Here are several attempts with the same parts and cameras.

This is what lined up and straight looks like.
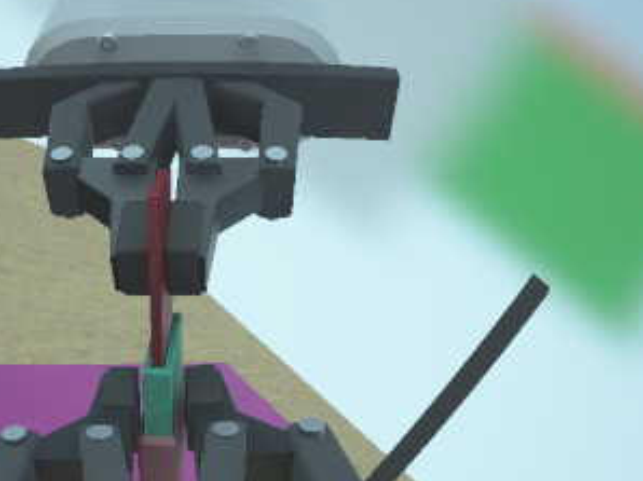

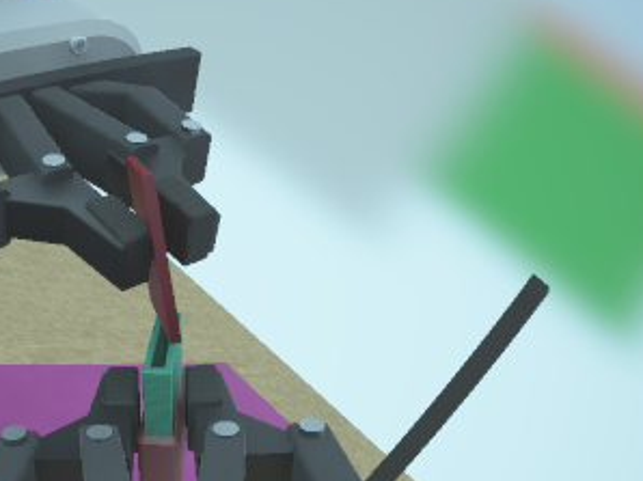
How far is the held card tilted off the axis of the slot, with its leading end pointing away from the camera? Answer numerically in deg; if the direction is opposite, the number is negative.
-1

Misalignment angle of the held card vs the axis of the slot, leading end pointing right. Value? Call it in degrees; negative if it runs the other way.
8

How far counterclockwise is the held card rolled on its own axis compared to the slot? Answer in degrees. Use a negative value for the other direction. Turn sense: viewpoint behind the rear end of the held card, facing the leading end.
16

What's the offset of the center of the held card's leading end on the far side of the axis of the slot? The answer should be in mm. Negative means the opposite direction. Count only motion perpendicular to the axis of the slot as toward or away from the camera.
2.4
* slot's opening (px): [163, 339]
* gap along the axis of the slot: 3.0 mm

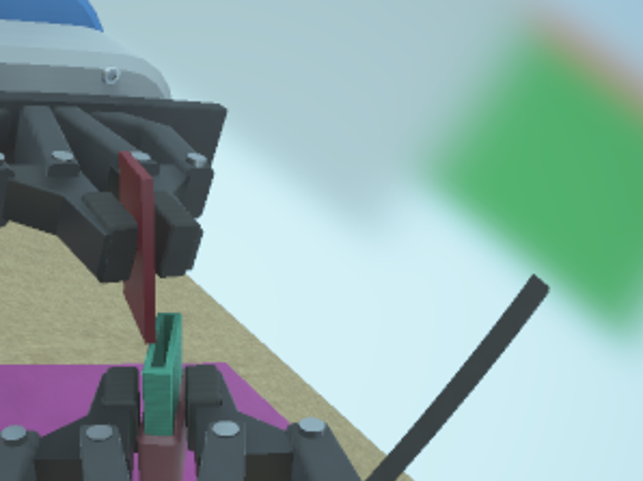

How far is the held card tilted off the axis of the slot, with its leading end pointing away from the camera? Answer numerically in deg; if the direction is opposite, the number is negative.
3

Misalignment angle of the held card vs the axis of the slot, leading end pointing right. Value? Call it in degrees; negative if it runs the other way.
0

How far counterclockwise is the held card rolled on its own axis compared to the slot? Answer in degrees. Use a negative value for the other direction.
18

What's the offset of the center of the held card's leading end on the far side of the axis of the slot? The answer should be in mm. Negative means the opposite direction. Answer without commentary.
4.8
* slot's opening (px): [163, 339]
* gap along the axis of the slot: 2.8 mm

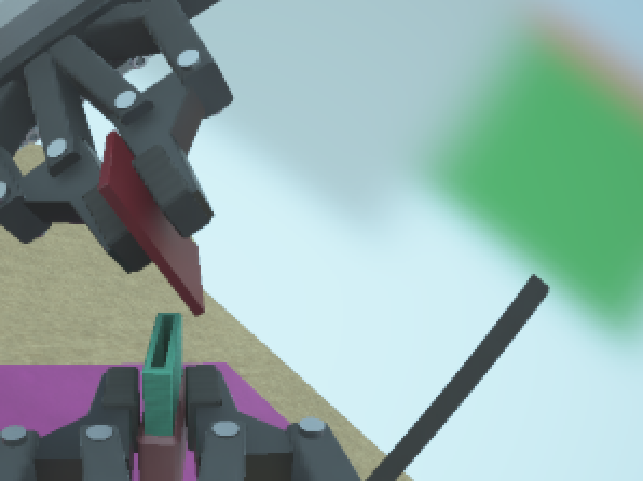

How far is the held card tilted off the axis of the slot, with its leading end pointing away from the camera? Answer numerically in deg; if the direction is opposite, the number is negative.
15

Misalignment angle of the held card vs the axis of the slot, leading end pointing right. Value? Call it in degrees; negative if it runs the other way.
31

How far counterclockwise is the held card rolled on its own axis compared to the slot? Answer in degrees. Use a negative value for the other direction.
2

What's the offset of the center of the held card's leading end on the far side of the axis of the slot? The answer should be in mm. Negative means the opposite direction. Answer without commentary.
5.8
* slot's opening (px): [163, 339]
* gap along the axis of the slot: 10.5 mm

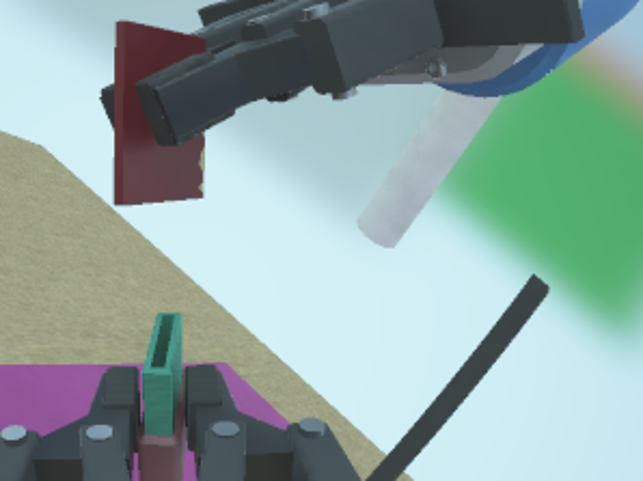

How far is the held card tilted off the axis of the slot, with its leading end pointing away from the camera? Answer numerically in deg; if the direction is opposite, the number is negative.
-9

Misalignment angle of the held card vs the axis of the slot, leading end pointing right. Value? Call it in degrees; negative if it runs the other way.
-1

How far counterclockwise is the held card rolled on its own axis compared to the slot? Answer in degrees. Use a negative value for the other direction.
-33

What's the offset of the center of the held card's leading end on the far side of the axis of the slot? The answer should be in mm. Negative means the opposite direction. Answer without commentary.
-0.1
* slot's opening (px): [163, 339]
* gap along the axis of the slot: 28.0 mm

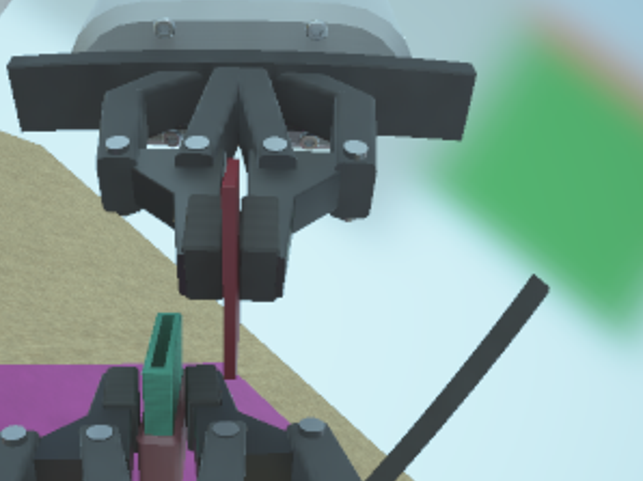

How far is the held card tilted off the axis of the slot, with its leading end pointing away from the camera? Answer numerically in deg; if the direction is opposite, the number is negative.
0

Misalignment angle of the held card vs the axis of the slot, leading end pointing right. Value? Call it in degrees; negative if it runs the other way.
1

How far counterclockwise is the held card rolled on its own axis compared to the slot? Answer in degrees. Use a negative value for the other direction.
-2

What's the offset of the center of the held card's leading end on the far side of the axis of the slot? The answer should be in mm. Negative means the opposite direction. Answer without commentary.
-12.8
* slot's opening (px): [163, 339]
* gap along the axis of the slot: 4.4 mm

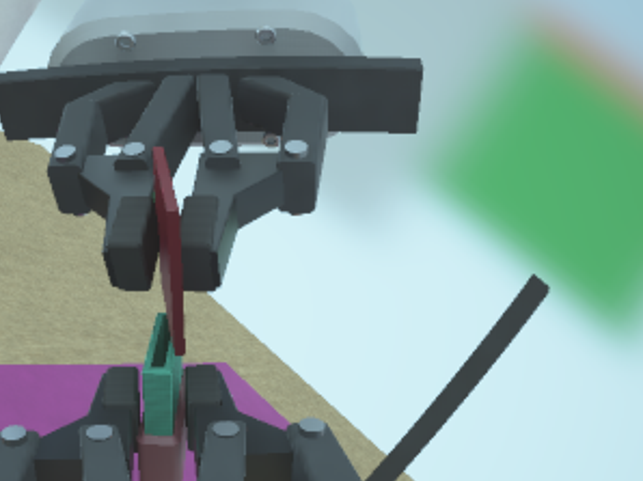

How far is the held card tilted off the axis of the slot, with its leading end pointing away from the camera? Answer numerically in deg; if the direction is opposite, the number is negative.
16

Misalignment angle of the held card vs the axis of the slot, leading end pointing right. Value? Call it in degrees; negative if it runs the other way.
2

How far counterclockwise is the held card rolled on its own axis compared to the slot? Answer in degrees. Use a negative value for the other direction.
11

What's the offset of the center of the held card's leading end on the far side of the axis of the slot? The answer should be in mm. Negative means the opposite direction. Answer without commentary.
3.5
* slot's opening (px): [163, 339]
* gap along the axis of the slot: 3.5 mm

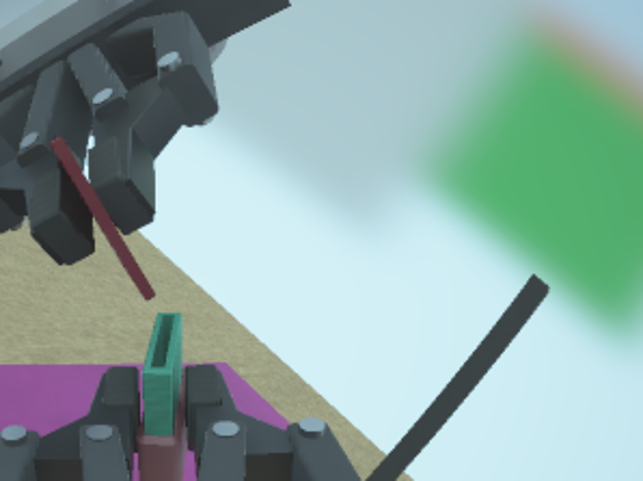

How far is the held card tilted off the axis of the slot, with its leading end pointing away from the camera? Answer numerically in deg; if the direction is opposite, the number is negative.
-4

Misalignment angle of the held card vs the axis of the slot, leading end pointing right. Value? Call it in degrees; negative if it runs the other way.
28

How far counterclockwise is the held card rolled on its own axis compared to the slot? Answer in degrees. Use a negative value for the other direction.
18

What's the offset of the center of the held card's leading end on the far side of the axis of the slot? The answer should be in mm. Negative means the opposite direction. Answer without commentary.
-0.7
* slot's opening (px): [163, 339]
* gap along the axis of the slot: 12.0 mm
